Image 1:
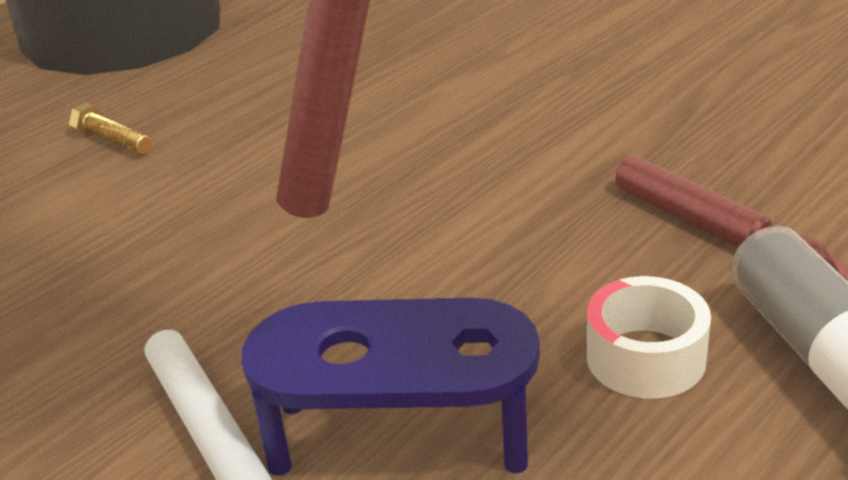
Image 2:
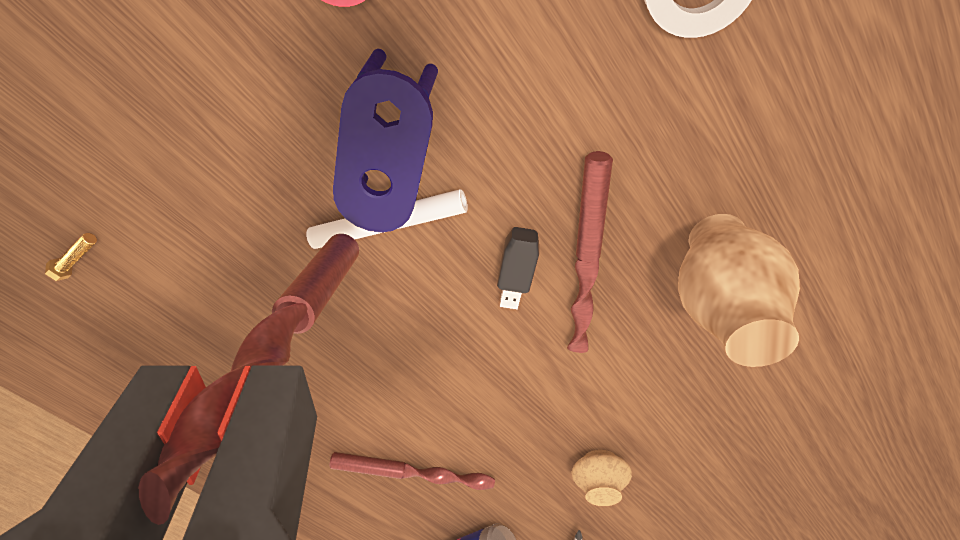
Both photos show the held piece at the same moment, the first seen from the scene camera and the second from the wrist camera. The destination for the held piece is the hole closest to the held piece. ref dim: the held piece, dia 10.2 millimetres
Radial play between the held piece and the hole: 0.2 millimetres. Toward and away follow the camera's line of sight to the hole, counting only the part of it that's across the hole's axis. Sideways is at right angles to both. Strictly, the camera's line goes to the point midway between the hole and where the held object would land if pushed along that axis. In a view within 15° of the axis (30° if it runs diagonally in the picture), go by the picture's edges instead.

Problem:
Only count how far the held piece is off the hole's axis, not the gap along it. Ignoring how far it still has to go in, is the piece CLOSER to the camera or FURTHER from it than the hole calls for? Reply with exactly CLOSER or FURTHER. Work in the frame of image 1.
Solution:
FURTHER
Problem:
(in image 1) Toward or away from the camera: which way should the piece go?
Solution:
Toward the camera
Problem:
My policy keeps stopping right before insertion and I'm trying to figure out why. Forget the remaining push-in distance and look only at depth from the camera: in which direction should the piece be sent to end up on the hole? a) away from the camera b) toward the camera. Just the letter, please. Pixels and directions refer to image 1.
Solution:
b
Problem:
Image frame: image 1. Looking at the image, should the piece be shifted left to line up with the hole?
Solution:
No
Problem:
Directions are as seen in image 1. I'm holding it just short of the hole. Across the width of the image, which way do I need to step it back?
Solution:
To the right.
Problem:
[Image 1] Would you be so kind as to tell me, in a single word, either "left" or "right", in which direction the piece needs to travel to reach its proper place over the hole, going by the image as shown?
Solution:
right
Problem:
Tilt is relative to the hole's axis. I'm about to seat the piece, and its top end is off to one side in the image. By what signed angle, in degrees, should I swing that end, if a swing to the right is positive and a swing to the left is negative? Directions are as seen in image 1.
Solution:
-17°
